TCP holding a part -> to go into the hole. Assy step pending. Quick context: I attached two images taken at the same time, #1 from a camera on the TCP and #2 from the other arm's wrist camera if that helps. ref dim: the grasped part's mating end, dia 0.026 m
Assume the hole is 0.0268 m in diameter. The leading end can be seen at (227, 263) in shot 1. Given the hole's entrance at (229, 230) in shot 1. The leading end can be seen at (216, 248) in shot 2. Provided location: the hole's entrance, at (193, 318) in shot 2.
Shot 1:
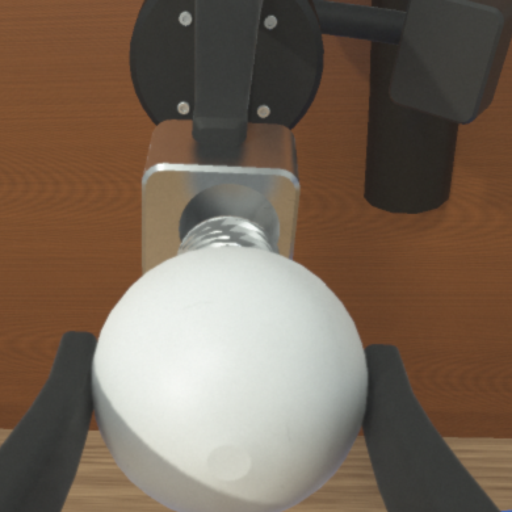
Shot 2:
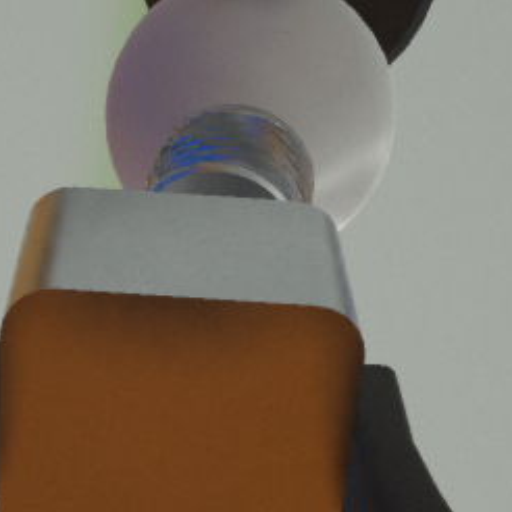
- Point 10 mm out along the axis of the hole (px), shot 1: (228, 249)
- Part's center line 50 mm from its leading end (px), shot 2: (245, 131)
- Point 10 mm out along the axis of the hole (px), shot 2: (193, 285)
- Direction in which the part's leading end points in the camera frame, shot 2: [-0.15, 0.50, -0.85]
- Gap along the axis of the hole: 2.32 cm
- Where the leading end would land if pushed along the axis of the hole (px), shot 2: (219, 320)
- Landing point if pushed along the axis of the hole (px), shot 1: (229, 219)

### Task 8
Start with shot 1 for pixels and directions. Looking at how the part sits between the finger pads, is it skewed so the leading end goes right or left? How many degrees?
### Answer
0°

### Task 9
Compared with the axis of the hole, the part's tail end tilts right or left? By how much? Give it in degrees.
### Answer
Right, 1°

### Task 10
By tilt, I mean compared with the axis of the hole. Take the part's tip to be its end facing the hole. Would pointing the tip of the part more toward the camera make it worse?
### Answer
No

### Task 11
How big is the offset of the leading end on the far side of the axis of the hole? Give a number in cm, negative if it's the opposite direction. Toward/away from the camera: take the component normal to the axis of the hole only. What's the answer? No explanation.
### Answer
-0.33

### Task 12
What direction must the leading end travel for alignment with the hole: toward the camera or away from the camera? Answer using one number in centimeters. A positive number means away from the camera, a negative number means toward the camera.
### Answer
+0.33
